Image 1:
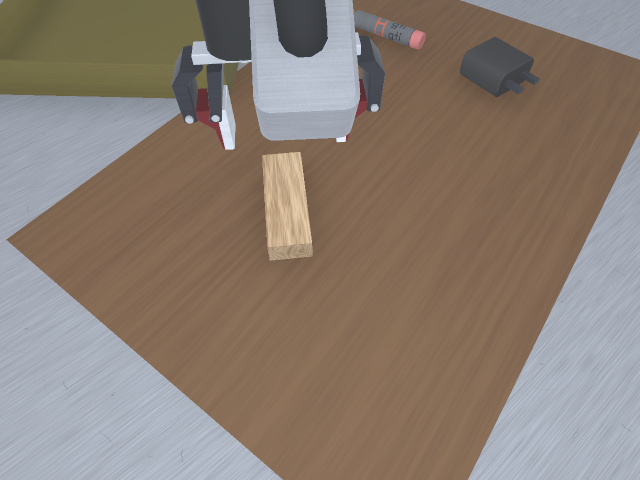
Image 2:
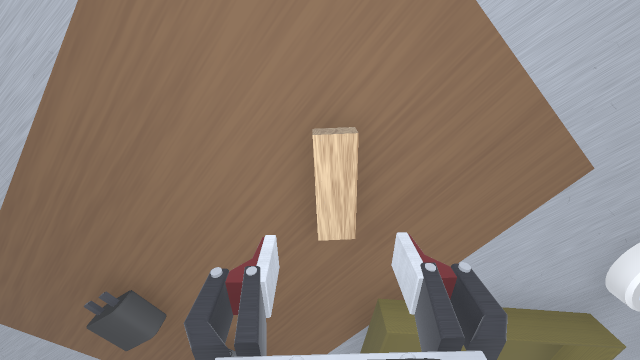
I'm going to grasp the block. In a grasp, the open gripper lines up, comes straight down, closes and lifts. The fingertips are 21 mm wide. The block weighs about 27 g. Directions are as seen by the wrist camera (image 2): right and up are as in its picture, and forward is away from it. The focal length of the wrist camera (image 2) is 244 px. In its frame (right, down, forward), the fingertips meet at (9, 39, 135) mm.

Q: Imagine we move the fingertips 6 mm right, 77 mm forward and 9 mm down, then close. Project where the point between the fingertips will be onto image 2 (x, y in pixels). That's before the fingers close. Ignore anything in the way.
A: (337, 235)

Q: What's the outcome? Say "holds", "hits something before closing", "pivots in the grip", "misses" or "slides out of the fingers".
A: holds
